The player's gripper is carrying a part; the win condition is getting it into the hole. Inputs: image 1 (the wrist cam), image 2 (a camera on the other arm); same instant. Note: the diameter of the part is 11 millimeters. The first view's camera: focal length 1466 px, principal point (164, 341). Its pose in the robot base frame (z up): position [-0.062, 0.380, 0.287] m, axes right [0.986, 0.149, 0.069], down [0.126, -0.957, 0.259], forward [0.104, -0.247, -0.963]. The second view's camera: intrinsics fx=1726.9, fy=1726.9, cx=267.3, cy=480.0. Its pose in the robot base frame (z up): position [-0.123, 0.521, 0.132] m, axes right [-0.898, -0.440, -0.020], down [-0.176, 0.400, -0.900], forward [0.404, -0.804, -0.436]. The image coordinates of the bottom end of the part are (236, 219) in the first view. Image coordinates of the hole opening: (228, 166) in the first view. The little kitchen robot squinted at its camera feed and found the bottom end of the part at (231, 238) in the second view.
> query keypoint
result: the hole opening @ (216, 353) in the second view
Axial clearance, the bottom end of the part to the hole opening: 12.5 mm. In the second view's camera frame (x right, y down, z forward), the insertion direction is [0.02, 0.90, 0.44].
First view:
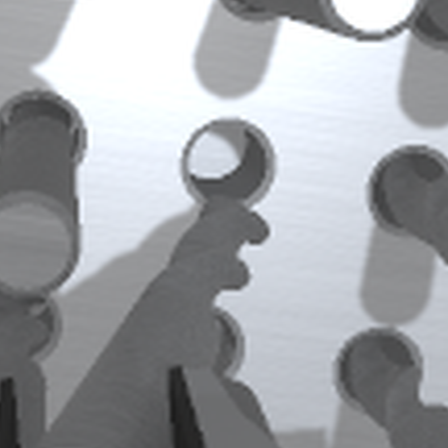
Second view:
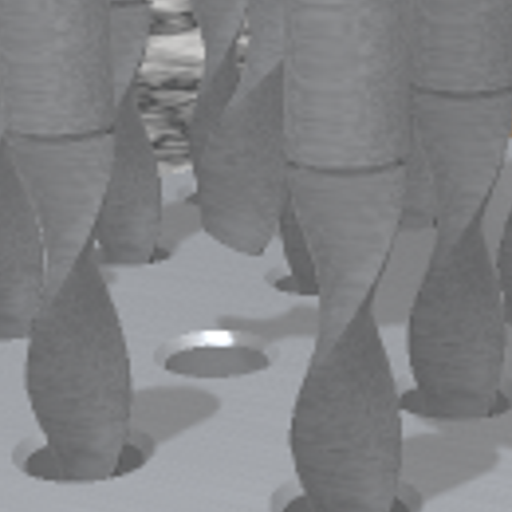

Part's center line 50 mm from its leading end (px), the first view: (189, 305)
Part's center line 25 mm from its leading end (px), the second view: (274, 34)
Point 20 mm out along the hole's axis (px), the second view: (210, 192)
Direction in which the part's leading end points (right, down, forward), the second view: [-0.20, 0.86, 0.46]
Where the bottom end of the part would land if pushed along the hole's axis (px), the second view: (234, 335)
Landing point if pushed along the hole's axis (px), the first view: (227, 205)

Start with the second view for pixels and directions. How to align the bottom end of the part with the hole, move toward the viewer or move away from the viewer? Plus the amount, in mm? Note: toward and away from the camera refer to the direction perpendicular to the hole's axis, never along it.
Toward, 6.0 mm

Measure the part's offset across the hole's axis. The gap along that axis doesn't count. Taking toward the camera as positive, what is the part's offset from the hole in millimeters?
-6.0 mm

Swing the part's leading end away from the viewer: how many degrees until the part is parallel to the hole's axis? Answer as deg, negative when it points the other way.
-2.9

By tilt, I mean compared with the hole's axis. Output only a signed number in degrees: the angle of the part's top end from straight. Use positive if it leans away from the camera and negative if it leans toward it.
-2.9

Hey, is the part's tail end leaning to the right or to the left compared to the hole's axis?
Right
